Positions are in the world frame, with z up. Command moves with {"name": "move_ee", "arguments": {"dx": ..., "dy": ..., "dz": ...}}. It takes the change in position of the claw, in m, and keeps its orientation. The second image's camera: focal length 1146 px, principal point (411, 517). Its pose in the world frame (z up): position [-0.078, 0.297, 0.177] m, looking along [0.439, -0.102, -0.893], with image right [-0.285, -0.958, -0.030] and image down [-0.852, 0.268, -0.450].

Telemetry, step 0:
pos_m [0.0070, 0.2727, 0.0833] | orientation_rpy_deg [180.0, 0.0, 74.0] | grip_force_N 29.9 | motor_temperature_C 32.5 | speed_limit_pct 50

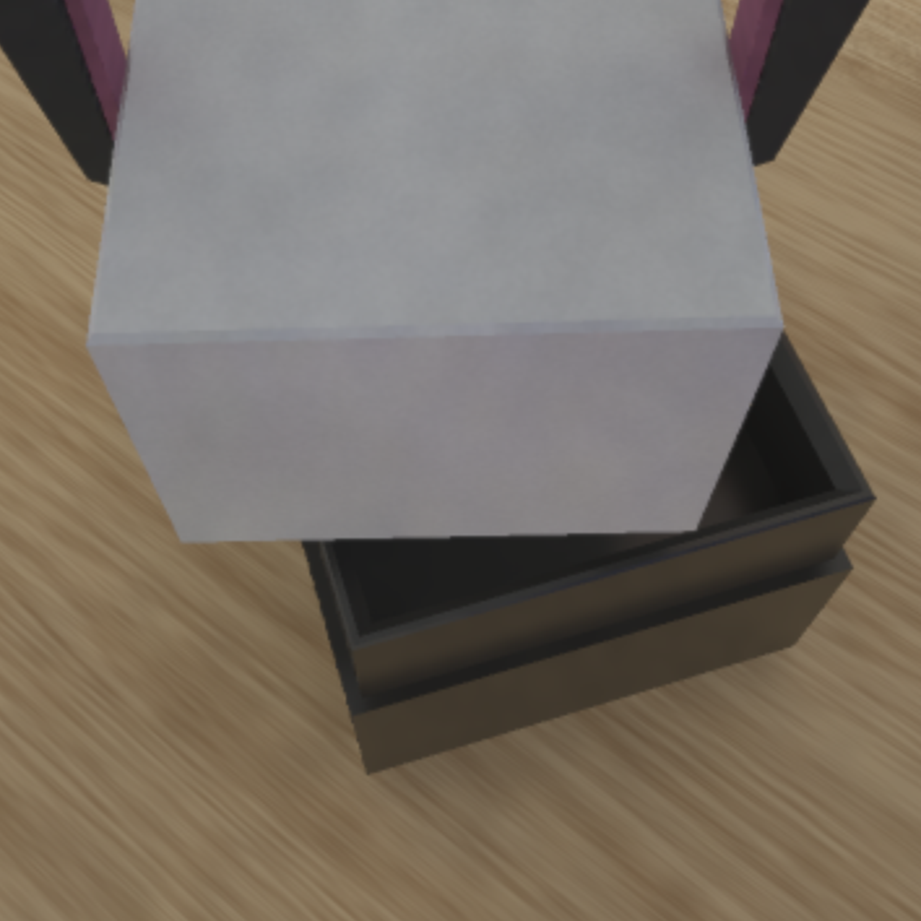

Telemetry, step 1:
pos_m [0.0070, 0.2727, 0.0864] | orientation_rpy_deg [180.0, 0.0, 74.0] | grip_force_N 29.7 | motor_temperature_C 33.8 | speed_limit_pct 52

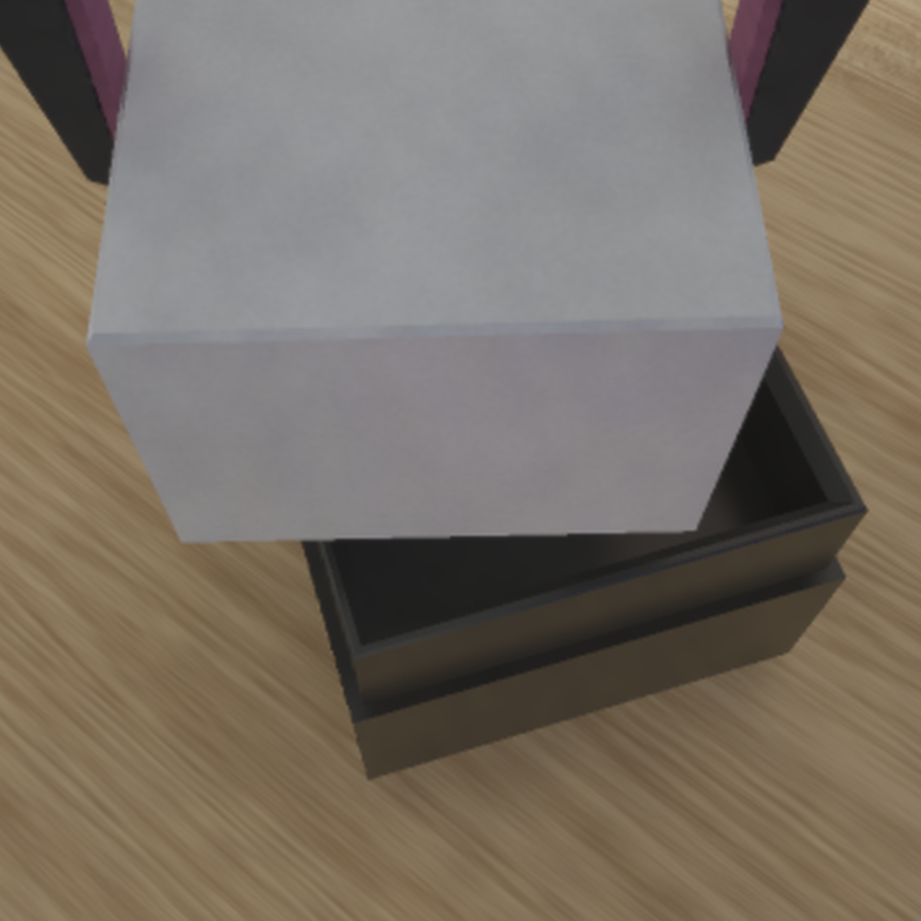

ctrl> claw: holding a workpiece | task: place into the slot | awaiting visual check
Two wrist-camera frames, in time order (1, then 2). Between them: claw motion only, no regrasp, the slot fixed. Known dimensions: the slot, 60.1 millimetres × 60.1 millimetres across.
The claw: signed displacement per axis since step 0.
[0.0000, 0.0000, 0.0031]

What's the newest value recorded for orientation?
[180.0, 0.0, 74.0]

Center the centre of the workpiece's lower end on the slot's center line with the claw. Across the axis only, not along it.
{"name": "move_ee", "arguments": {"dx": -0.0030, "dy": -0.0123, "dz": 0.0000}}
